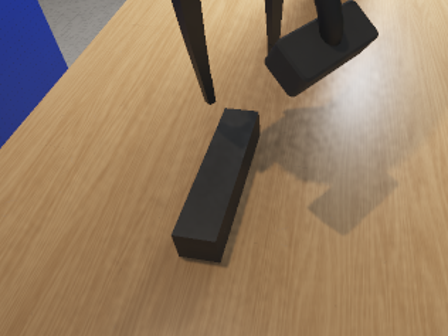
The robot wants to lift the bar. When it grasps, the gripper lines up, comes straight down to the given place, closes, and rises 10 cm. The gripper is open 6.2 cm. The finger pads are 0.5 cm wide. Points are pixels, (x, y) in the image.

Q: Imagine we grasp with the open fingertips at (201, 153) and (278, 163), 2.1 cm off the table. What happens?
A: It's held firmly, and lifts cleanly.
